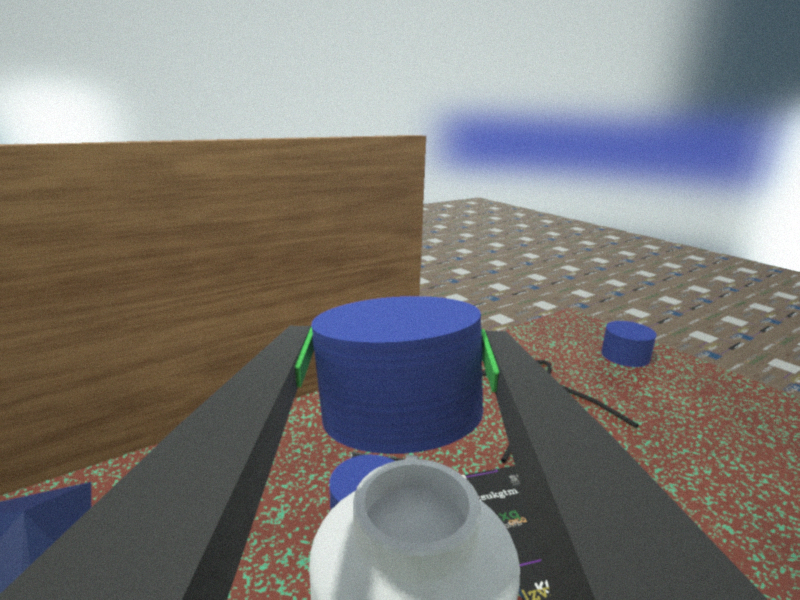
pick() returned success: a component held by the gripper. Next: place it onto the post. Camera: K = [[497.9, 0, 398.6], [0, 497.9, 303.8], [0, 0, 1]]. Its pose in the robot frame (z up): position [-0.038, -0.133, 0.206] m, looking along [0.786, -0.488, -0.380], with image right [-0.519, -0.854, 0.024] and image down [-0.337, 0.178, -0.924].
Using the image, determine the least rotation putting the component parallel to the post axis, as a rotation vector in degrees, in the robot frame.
[0, -10, 0]

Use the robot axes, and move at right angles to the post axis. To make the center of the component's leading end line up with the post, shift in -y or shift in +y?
-y

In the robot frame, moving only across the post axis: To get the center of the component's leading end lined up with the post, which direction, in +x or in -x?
+x

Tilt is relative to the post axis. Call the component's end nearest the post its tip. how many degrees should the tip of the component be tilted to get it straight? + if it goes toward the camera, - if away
-8°

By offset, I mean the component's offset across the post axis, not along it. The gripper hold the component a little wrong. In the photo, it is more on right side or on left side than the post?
Left side

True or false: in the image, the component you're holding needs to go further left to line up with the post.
False

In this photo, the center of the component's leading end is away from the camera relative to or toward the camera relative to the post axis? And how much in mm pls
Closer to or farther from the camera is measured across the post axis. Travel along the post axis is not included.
toward, 4.3 mm

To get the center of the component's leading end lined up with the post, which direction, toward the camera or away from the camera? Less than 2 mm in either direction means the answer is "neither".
away

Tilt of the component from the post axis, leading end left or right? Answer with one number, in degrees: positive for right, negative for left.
5

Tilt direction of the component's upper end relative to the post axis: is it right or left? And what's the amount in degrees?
left, 5 degrees

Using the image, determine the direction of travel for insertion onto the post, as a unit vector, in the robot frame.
[0.00, 0.00, -1.00]

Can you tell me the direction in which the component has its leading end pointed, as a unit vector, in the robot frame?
[-0.17, 0.00, -0.99]
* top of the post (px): [416, 500]
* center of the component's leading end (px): [402, 412]
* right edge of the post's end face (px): [478, 503]
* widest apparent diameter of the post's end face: 123 px
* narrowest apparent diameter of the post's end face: 92 px
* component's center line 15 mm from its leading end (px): [398, 358]
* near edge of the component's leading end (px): [397, 454]
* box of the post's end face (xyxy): [355, 459, 478, 551]
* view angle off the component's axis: 64 degrees
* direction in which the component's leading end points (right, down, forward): [0.06, 0.97, 0.24]
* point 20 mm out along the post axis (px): [419, 445]

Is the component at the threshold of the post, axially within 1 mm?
no
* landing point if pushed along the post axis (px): [399, 510]
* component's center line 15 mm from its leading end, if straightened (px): [404, 362]
